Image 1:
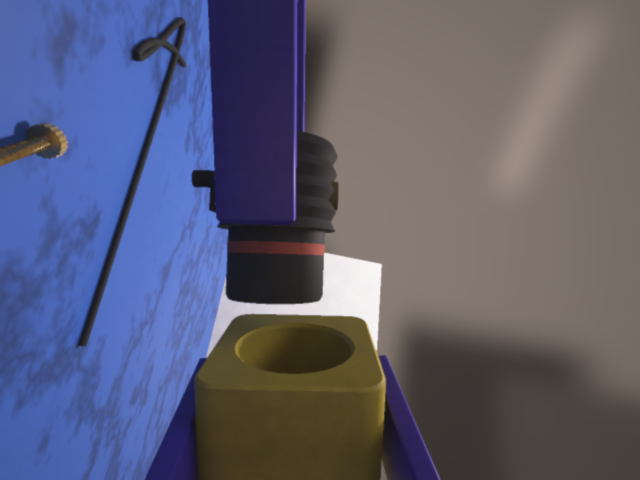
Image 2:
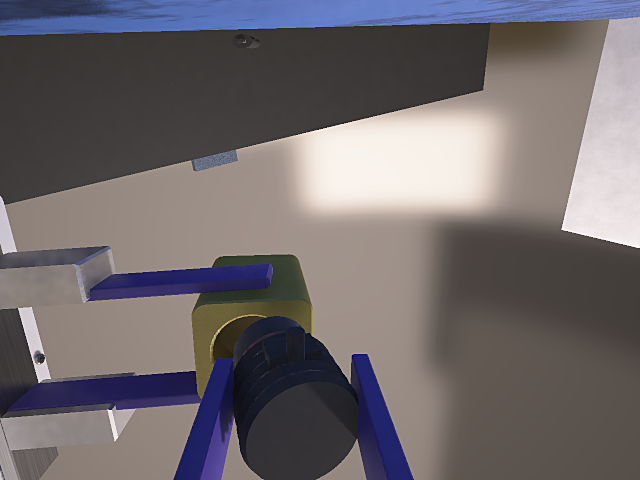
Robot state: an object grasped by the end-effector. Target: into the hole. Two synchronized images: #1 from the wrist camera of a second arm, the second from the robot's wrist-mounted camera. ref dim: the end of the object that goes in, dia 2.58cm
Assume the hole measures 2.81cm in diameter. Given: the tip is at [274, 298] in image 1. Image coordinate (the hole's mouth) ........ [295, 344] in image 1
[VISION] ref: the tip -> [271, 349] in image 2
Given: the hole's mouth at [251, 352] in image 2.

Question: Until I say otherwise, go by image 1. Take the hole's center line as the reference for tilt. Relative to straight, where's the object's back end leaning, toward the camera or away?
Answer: It's leaning away from the camera.

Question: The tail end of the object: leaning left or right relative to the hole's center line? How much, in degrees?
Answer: right, 1°

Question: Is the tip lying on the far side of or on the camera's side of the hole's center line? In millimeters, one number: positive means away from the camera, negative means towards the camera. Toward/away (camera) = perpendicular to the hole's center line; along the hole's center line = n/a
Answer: +7.7

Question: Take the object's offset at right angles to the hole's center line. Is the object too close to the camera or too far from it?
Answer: Too far
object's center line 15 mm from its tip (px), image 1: [276, 242]
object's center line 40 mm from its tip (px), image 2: [304, 431]
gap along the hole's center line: 9.7 mm
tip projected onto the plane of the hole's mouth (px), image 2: [270, 335]
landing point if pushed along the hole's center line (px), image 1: [274, 333]

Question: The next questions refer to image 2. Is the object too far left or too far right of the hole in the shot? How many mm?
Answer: Right, 6.8 mm

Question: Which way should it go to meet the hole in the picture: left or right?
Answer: Left
